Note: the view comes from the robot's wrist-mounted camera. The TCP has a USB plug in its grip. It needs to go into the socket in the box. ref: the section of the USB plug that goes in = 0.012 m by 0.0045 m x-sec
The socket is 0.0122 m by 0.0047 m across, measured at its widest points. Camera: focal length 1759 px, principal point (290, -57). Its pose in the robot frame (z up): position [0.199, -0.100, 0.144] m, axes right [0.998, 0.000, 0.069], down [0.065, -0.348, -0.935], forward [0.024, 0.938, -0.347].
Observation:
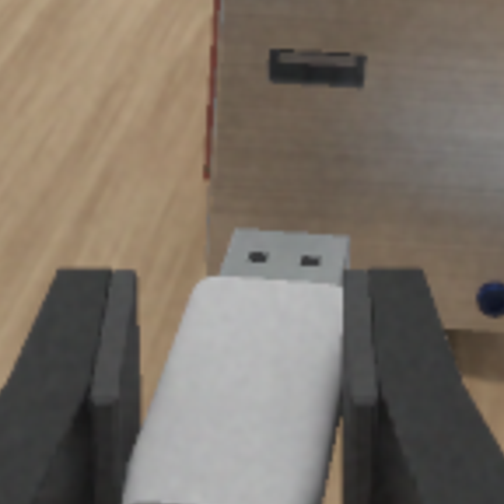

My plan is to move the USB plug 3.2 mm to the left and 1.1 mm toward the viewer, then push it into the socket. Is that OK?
Not yet. That move goes the wrong way. Swing the USB plug's rear end 8 degrees to the right, pivoting on its tip. Roll it 4 degrees clockwise, as seen from its rear end. Move the USB plug 3.2 mm to the right and 1.1 mm toward the viewer. Then guide it straight in.

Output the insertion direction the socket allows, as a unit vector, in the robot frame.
[0.00, 1.00, 0.00]

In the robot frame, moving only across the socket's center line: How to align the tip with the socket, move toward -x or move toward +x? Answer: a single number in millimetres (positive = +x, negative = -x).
+3.0

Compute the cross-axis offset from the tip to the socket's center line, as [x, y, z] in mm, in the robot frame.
[3.0, 0.0, 1.4]

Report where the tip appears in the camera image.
(292, 250)

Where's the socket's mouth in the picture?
(316, 68)

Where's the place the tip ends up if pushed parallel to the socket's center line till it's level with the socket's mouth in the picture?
(291, 77)
